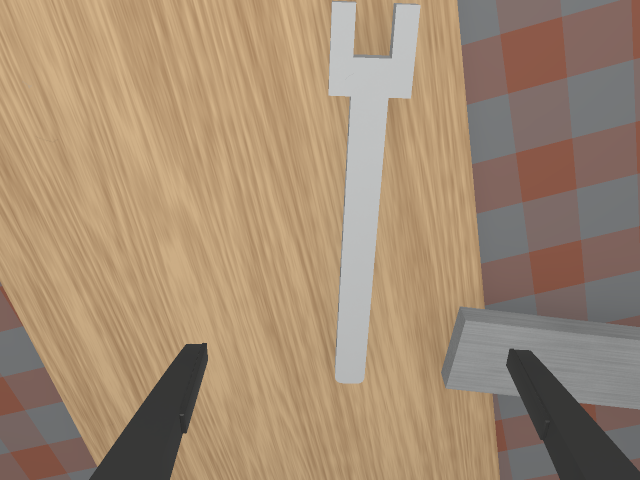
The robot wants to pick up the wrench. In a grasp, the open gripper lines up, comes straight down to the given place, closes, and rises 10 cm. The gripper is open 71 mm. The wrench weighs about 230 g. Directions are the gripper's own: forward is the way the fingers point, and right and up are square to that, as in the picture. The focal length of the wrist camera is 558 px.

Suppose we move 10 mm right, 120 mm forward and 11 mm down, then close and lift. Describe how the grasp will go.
The fingers miss it, and close on air.

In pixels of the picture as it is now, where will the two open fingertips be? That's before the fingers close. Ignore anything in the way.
(282, 203) and (444, 206)

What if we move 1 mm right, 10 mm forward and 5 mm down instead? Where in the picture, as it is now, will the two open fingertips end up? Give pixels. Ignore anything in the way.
(221, 343) and (497, 348)

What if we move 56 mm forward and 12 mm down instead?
(240, 278) and (452, 282)

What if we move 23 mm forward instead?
(223, 298) and (482, 303)
